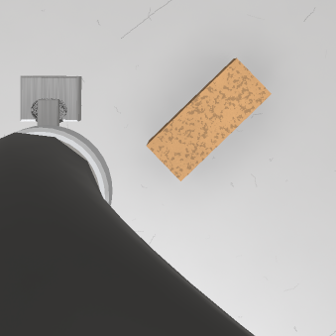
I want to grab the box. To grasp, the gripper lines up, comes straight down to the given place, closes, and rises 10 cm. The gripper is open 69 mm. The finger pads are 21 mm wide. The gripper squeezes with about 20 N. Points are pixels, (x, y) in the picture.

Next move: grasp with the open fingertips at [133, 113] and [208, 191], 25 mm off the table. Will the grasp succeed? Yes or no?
Yes
